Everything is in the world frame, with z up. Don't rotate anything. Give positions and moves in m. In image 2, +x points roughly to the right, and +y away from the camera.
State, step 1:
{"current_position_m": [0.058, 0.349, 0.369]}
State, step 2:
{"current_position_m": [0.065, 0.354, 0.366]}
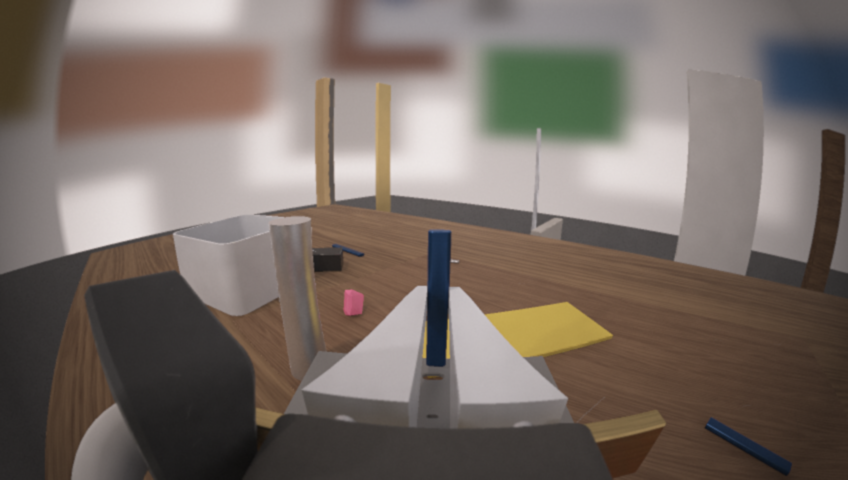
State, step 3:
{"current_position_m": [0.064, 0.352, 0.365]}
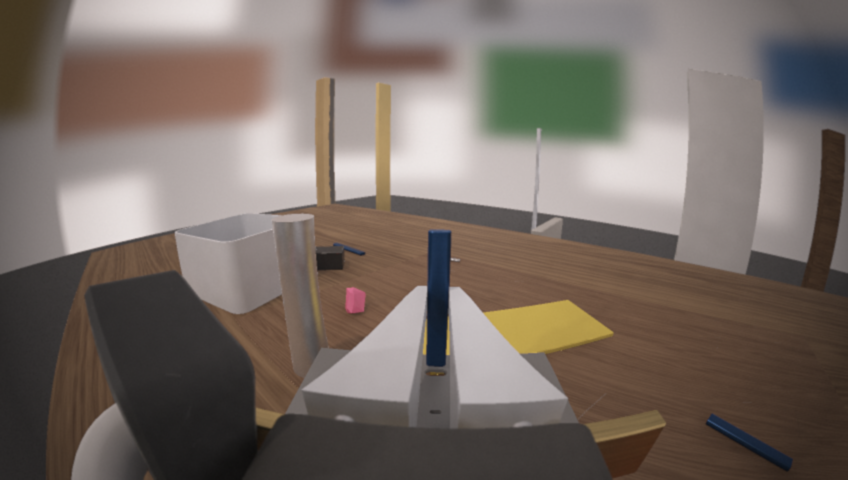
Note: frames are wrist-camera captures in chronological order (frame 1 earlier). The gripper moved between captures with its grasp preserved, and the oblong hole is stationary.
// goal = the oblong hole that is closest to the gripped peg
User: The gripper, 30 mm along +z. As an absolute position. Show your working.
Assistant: Now at [0.064, 0.352, 0.365]
Move by [0.000, 0.000, 0.030]
x: 0.064 + 0.000 = 0.064
y: 0.352 + 0.000 = 0.352
z: 0.365 + 0.030 = 0.395
Answer: [0.064, 0.352, 0.395]

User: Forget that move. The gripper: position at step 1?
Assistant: [0.058, 0.349, 0.369]
